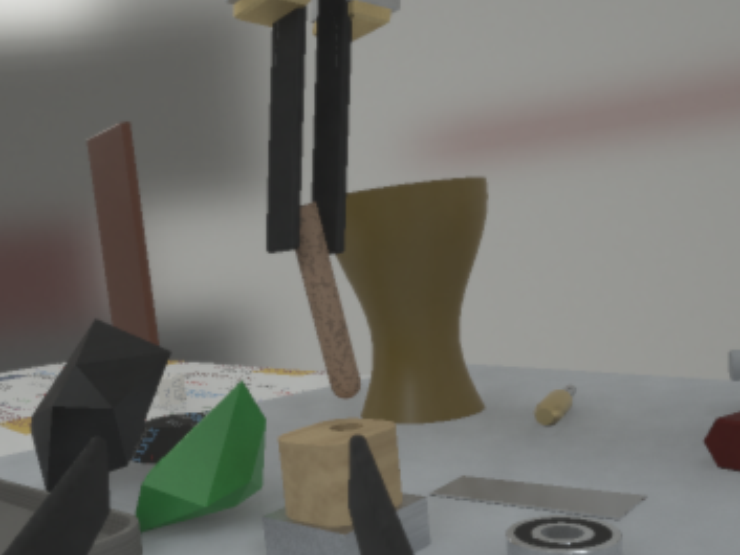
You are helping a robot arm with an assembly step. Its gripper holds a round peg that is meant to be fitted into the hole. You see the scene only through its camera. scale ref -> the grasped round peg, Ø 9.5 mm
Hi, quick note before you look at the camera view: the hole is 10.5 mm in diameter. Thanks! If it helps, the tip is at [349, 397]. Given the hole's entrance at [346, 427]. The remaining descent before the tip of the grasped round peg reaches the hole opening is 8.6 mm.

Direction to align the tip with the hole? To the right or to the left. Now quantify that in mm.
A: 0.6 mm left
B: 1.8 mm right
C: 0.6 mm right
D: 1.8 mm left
D
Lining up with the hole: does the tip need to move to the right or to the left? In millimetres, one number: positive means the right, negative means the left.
-1.8
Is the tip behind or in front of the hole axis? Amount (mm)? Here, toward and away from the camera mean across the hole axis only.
Hard to tell from this view: probably between 6.0 mm in front and 7.0 mm behind. A closer look or another angle would help.
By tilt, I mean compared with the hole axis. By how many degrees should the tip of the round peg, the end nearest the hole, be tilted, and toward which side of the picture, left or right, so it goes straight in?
8° to the left
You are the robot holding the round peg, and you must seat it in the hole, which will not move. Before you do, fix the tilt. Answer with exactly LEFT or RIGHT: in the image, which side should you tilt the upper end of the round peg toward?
RIGHT
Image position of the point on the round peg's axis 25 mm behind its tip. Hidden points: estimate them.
[329, 321]
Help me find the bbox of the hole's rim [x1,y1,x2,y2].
[329, 423, 363, 430]
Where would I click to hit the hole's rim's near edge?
[346, 430]
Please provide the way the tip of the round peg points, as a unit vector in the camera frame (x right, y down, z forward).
[0.27, 0.94, 0.21]
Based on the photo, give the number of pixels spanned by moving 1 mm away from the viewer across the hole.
0.7
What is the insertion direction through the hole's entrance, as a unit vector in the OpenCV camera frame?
[0.12, 0.98, 0.13]
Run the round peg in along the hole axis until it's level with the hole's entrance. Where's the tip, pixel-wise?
[352, 424]
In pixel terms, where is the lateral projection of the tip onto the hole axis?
[343, 399]
